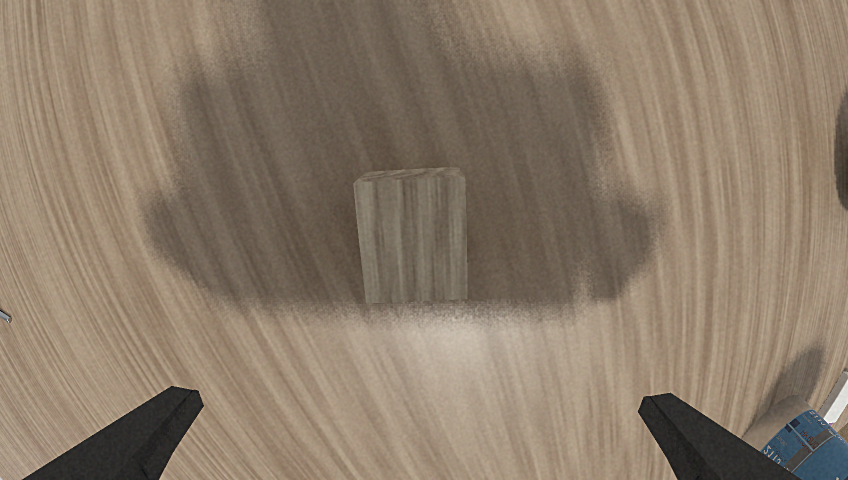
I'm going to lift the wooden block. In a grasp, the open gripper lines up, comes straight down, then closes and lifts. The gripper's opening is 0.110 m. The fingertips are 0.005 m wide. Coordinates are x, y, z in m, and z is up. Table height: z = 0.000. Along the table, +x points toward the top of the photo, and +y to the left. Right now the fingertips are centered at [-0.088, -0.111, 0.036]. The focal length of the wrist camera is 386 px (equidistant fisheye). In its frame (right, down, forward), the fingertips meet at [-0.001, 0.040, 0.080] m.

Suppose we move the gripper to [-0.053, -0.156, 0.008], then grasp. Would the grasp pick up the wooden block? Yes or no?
No

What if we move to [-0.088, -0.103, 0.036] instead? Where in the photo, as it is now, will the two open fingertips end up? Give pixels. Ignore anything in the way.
[177, 393] and [613, 408]

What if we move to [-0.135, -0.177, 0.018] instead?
[455, 477] and [717, 436]
